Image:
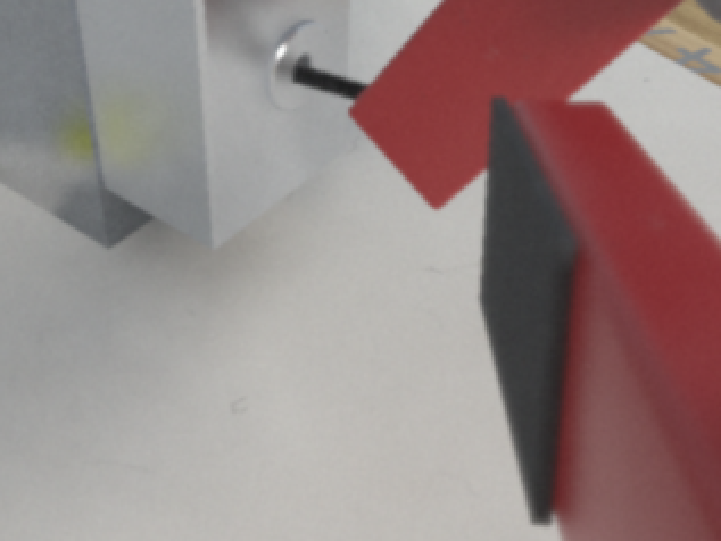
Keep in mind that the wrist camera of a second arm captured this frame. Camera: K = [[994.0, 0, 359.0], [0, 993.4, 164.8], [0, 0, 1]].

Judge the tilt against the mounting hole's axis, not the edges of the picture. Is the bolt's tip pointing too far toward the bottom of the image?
Yes

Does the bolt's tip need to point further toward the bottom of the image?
No

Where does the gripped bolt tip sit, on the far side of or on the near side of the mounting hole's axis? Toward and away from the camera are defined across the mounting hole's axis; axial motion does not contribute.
near side

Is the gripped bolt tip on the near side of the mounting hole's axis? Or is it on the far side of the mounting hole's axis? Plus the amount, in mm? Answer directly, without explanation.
2.6 mm to the near side

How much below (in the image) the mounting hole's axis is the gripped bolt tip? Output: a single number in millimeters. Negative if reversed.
1.4

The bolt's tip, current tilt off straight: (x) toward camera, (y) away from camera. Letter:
x

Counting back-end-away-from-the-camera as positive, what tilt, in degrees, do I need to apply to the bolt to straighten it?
-16 degrees

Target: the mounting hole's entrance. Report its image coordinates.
(302, 68)

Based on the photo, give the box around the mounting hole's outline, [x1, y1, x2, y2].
[293, 54, 311, 82]

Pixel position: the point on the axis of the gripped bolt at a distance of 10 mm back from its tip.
(346, 88)

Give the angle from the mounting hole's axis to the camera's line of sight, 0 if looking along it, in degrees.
58

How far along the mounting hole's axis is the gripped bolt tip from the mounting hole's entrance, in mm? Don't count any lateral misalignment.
0.7 mm

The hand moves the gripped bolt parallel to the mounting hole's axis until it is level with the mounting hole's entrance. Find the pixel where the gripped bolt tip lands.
(292, 72)

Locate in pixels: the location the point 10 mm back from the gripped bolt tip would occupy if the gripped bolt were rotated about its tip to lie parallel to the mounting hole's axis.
(339, 92)
